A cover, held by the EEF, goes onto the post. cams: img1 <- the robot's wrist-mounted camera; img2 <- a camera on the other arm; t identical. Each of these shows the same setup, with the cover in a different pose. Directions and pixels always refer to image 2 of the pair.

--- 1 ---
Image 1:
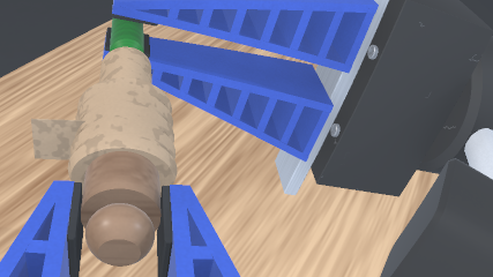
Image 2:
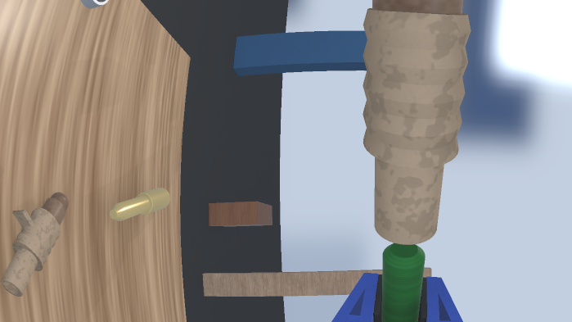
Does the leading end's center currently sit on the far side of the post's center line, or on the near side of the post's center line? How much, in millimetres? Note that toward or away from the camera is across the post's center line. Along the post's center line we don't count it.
0.0 mm
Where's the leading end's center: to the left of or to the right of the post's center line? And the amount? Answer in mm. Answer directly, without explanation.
0.0 mm
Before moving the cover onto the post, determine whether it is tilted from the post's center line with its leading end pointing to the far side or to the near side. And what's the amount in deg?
0°
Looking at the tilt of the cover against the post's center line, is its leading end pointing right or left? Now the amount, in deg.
0°
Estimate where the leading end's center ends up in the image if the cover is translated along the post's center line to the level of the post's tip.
x=404, y=249
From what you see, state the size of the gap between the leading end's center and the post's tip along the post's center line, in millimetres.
7.0 mm

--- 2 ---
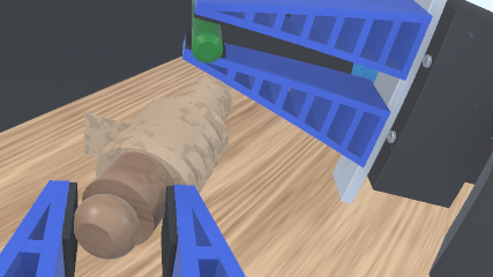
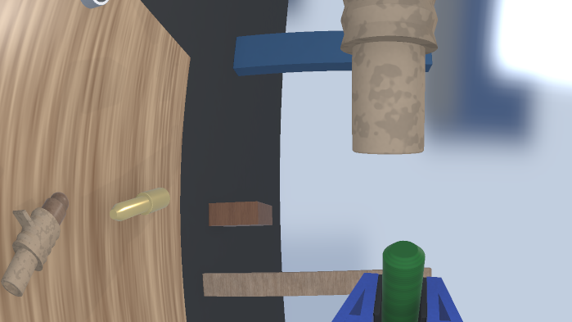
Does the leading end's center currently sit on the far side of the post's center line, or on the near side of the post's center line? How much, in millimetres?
Near side, 1.1 mm
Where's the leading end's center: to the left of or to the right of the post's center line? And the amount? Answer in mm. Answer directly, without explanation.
Left, 4.6 mm
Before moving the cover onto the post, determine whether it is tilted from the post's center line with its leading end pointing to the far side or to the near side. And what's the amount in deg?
Near side, 19°
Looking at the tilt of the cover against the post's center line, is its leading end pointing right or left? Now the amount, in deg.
Right, 2°
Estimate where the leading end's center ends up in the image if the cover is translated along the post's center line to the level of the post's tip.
x=385, y=250
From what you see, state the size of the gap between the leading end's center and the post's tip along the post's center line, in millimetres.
26.8 mm

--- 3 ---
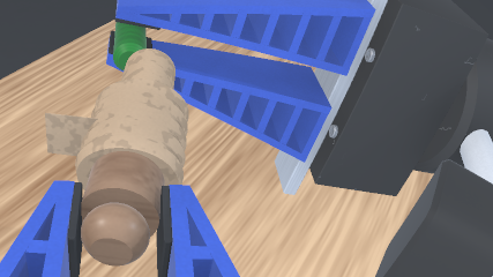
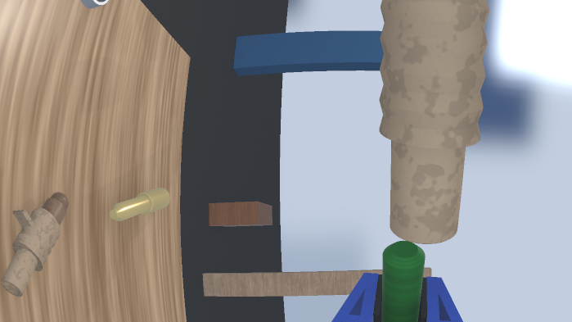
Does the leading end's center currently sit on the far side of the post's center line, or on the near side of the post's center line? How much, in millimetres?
Near side, 5.4 mm
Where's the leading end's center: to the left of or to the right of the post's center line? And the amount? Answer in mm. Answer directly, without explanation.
Right, 4.1 mm
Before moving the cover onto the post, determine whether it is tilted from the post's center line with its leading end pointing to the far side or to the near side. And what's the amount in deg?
Near side, 7°
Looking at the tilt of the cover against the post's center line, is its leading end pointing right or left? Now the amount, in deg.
Right, 1°
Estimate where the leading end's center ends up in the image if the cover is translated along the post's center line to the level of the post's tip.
x=420, y=264
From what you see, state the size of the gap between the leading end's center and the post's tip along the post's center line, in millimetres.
10.8 mm

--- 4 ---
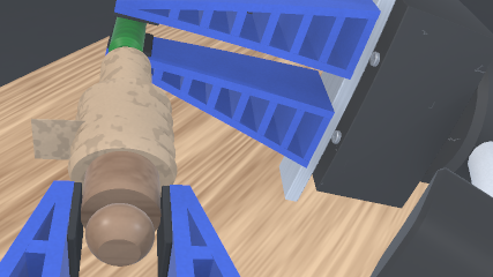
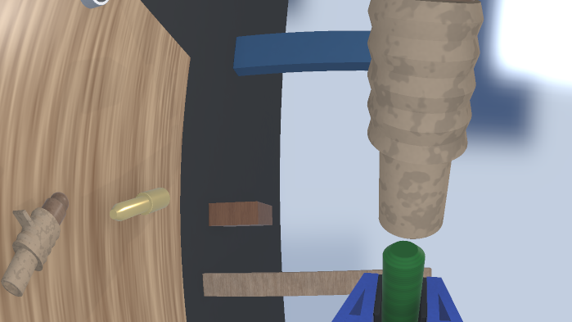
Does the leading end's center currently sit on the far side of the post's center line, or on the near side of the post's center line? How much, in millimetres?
Near side, 1.1 mm
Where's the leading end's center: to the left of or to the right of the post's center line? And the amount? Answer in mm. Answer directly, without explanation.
Right, 1.1 mm
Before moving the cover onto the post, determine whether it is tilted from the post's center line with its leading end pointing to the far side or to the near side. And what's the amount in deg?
Far side, 4°
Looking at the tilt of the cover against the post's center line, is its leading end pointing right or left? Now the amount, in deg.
0°
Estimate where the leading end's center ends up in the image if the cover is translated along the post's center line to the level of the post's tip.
x=408, y=252
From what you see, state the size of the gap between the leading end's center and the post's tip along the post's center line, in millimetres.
10.1 mm
